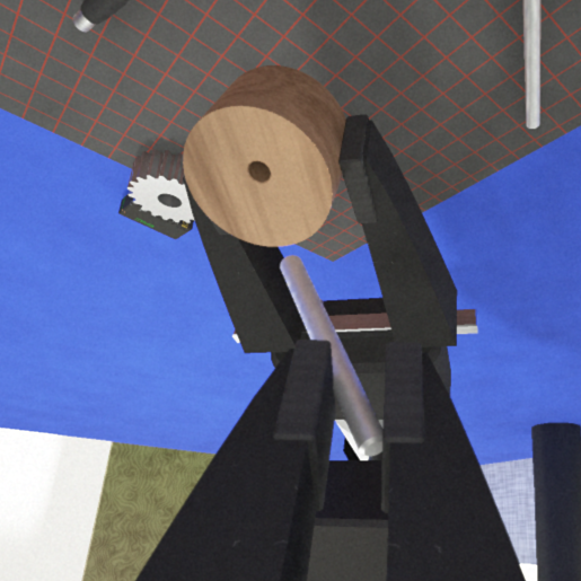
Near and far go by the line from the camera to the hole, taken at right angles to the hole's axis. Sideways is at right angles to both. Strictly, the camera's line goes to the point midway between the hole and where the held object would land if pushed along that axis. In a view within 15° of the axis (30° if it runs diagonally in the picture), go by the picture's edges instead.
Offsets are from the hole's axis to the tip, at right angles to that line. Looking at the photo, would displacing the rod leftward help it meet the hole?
Yes

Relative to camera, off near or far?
Far

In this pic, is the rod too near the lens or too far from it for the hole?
Too far

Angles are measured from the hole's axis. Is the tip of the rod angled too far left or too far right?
Too far left

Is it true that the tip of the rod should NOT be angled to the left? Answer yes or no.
yes
